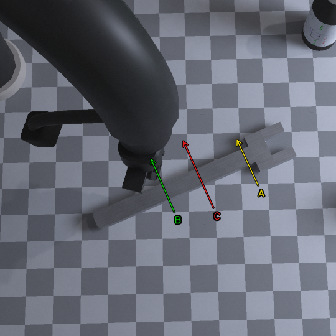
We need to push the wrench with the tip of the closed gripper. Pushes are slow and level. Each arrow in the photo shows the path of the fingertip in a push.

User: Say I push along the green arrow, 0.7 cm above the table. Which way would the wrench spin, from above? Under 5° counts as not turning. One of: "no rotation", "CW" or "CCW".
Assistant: CW

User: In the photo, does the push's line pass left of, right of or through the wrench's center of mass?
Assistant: Left of it

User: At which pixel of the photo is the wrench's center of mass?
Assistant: (201, 176)

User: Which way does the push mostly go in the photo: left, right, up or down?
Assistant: up

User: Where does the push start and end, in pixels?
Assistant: From (174, 212) to (151, 159)
